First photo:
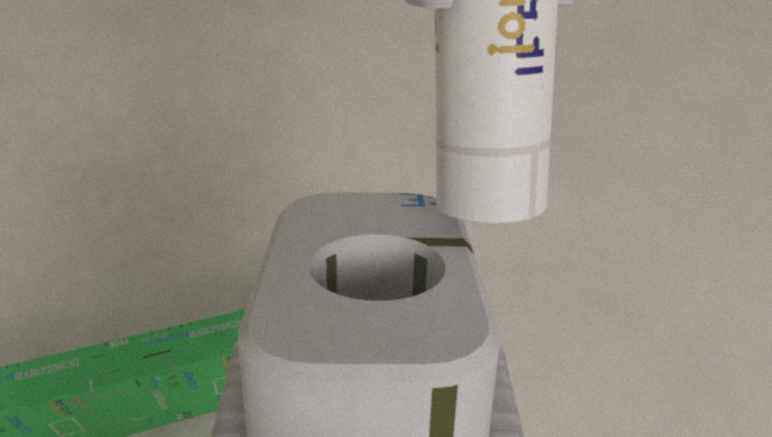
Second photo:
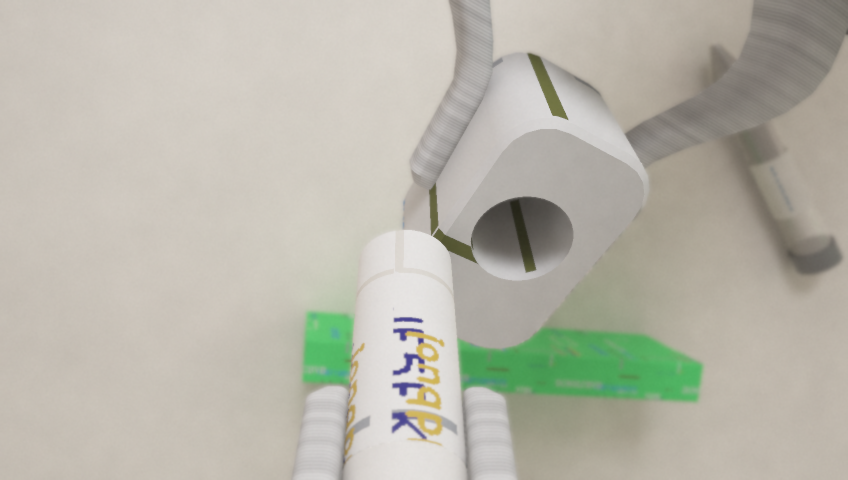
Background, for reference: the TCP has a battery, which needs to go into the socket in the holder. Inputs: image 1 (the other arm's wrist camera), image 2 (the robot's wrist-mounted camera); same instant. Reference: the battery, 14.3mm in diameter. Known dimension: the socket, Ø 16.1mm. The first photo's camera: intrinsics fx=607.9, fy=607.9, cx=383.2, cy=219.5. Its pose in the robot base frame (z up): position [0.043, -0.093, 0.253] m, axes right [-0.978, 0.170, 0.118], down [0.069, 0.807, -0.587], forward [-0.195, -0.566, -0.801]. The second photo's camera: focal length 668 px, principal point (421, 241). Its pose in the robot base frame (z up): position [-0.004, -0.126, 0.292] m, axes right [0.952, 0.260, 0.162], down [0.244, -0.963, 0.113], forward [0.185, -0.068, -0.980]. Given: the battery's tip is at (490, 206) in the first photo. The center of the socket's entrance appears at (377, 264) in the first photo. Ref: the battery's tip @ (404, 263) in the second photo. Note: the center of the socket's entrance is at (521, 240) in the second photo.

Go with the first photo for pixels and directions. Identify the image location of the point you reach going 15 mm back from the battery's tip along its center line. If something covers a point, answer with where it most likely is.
(493, 92)
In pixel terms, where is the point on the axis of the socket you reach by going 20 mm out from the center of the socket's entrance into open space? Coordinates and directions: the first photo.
(380, 95)
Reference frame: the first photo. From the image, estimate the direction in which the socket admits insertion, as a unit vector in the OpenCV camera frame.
[-0.02, 0.91, 0.42]
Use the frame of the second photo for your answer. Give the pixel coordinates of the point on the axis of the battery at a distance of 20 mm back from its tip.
(404, 366)
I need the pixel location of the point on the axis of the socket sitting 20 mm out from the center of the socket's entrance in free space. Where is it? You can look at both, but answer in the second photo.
(542, 327)
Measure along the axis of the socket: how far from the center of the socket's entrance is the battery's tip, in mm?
2.9 mm
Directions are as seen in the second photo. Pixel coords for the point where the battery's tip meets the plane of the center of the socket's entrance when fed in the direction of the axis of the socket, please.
(405, 252)
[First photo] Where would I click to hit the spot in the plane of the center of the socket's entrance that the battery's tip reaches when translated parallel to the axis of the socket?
(488, 226)
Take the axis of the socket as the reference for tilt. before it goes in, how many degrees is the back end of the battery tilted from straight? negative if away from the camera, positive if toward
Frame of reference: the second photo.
-6°
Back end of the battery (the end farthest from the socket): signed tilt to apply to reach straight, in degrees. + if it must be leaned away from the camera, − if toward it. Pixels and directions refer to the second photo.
-6°
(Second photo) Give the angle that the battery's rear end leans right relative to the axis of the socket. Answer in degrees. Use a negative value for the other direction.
0
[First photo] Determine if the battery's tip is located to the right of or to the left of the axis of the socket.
Right
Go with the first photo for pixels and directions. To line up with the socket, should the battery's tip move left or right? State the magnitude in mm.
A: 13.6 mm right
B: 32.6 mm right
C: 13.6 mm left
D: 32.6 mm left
C
